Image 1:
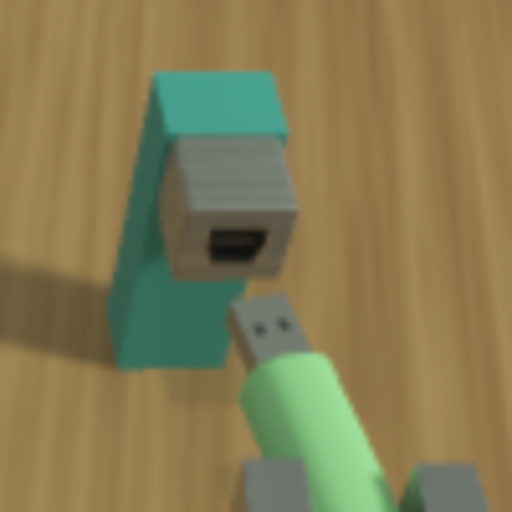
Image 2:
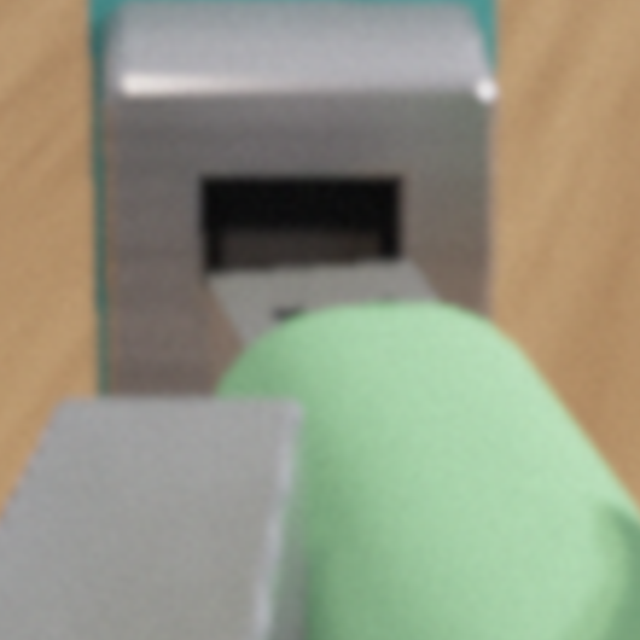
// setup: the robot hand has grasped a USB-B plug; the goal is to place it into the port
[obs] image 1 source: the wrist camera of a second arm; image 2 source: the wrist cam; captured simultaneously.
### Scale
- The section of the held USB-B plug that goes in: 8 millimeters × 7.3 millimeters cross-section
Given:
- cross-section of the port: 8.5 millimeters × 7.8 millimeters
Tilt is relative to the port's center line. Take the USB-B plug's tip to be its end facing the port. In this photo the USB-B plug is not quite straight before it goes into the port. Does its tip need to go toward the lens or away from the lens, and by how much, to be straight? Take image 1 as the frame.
Away from the lens, 3°

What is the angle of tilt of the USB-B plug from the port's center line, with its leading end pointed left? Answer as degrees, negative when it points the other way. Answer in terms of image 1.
8

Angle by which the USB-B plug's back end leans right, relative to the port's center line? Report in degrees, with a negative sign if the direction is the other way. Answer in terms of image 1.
8
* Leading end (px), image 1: (252, 313)
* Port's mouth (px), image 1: (235, 245)
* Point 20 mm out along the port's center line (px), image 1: (262, 353)
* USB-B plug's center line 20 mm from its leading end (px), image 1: (304, 427)
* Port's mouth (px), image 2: (301, 265)
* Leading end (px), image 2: (310, 358)
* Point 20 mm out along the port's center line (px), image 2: (316, 420)
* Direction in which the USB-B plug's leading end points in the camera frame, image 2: [-0.23, -0.41, 0.88]
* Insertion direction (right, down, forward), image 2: [-0.08, -0.41, 0.91]
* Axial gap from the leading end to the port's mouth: 13 mm
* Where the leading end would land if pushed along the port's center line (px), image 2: (301, 263)
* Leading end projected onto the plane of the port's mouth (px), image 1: (235, 245)

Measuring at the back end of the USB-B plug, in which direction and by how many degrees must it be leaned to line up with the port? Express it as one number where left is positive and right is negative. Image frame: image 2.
+9°

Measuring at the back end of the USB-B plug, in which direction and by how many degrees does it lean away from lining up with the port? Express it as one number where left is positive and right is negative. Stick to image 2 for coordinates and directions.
-9°
